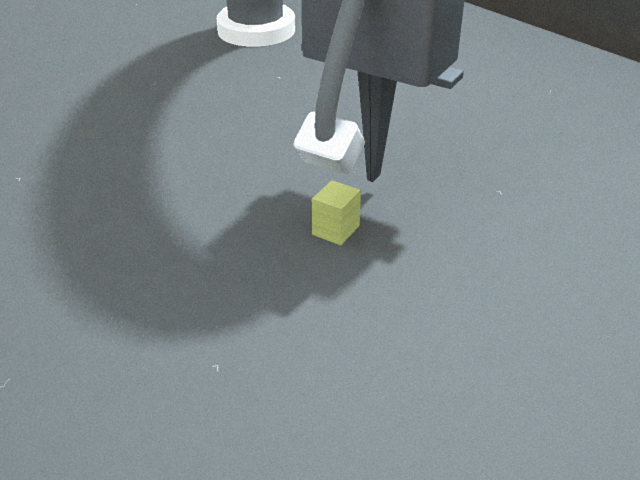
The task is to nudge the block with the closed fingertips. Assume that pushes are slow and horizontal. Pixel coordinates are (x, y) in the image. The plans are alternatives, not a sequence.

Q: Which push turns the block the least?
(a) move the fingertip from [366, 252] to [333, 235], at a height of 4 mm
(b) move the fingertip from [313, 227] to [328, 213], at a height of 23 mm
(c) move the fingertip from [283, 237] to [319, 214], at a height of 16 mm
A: (b)
